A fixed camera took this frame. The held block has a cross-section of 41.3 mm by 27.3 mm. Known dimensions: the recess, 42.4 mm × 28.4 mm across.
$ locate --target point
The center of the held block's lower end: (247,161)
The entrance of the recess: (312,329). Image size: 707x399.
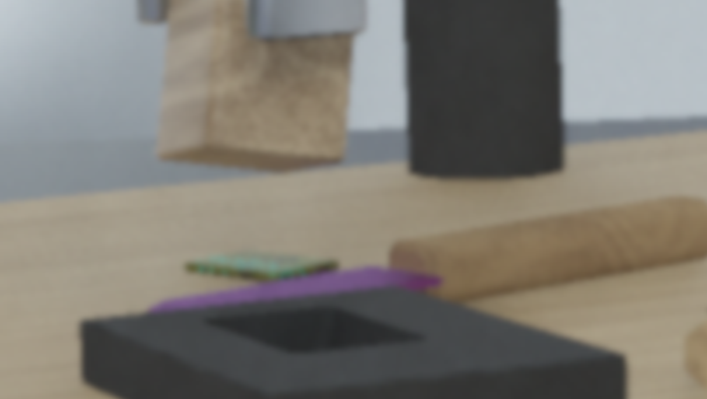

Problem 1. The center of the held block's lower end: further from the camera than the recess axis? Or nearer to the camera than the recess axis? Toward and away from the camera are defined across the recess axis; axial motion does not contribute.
further
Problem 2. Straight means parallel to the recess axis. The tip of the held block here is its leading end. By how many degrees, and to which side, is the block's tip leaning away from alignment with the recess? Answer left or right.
7 degrees, left
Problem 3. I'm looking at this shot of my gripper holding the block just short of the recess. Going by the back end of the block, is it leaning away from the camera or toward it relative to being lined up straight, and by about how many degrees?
Away from the camera, 12°
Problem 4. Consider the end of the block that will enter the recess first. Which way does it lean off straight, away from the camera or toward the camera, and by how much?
Toward the camera, 12°
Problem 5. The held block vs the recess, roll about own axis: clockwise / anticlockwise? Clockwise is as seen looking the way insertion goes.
clockwise
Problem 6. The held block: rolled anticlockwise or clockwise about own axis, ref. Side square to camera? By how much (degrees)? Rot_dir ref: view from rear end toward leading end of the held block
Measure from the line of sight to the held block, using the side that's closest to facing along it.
15° anticlockwise
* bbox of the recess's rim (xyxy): [196, 305, 433, 355]
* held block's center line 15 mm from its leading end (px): (253,84)
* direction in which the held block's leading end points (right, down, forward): [-0.10, 0.99, -0.09]
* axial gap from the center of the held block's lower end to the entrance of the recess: 31 mm
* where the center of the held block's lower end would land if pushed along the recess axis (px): (253,319)
